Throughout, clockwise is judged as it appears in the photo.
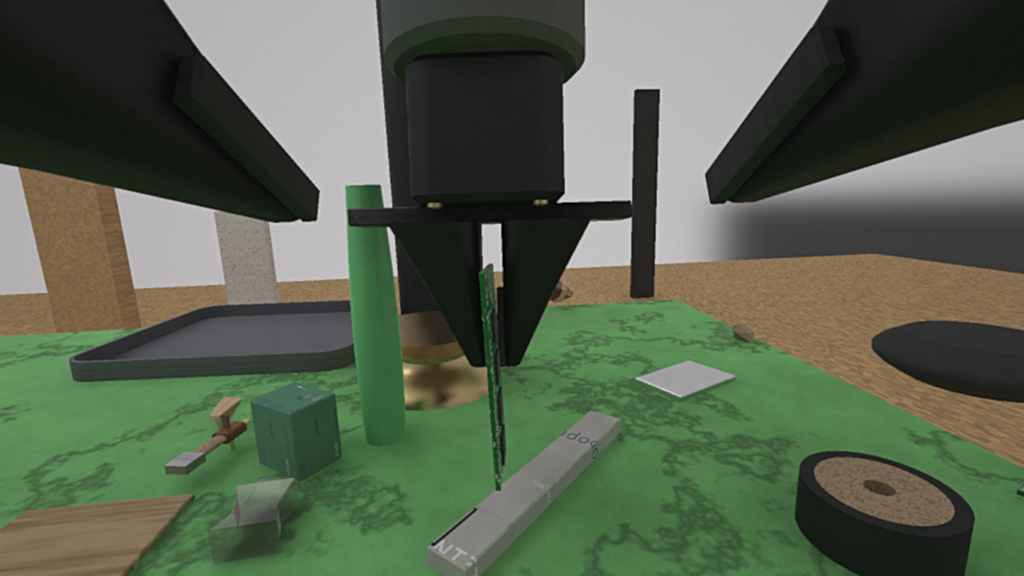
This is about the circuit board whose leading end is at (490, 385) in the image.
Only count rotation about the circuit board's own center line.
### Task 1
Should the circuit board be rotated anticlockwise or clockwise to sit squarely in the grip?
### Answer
clockwise
